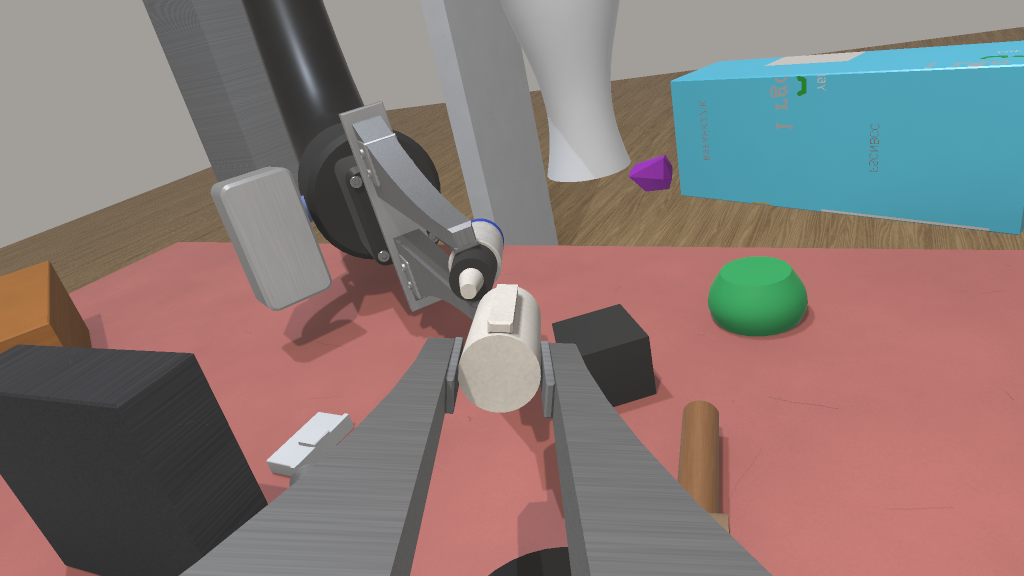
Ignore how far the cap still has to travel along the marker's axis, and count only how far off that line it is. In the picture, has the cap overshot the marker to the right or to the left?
It has overshot to the right.
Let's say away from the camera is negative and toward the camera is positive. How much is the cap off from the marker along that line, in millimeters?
-4 mm
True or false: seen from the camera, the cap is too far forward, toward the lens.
False
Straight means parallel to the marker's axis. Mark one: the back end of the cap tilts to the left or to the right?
left
